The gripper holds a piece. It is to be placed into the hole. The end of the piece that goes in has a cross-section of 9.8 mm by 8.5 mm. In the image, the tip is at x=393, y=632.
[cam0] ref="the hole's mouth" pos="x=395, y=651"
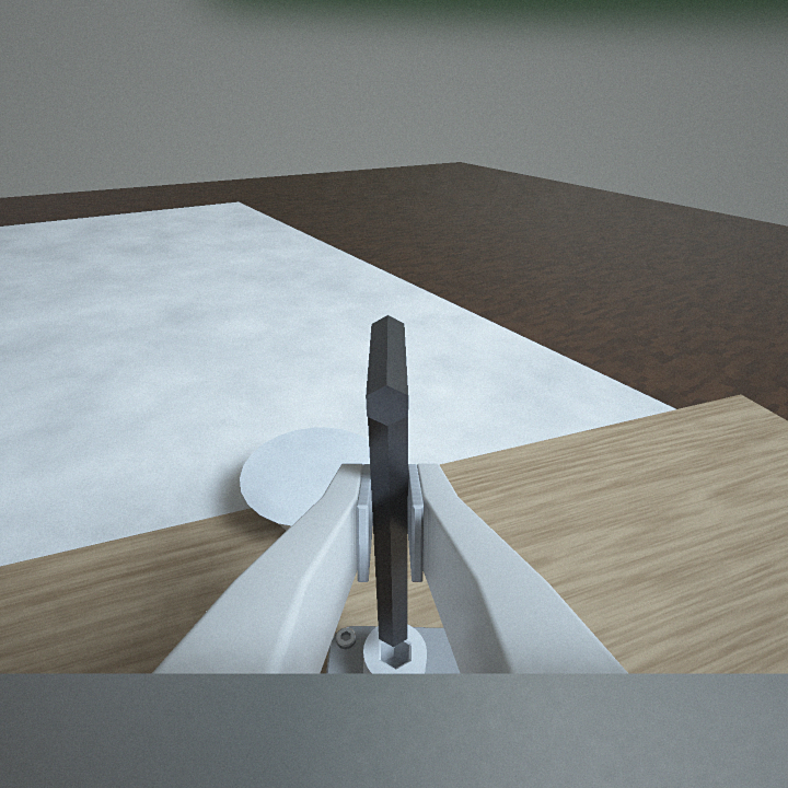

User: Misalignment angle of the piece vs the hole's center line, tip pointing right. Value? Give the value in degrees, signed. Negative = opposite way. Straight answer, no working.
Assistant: 3

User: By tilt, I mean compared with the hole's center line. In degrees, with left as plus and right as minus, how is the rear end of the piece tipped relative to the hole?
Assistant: +3°
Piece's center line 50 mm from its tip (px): x=390, y=512
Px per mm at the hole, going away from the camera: 3.2
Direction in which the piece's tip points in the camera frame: [0.02, 0.85, 0.53]
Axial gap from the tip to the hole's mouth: 10.2 mm
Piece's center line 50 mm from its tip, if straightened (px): x=401, y=513
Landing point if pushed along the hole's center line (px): x=391, y=651
